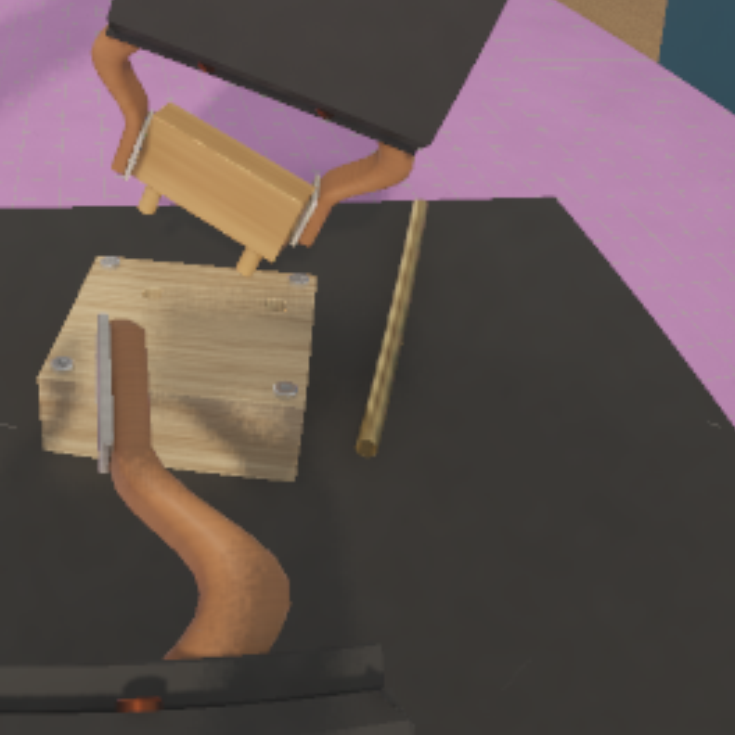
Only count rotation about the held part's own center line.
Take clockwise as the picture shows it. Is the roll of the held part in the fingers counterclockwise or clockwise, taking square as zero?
clockwise
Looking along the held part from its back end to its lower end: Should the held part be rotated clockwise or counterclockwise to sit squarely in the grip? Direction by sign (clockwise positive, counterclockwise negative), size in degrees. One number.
-17
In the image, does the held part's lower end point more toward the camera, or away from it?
away
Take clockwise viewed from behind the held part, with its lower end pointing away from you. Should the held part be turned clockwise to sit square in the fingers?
no
